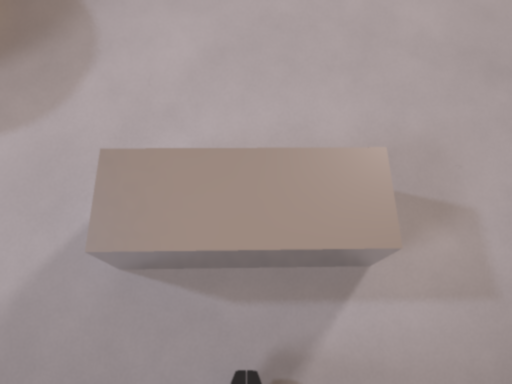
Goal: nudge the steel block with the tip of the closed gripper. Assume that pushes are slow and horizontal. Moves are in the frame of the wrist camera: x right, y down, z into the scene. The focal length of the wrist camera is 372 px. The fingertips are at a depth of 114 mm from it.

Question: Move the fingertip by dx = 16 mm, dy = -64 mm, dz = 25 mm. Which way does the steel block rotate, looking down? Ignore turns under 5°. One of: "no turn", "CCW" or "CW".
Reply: CCW
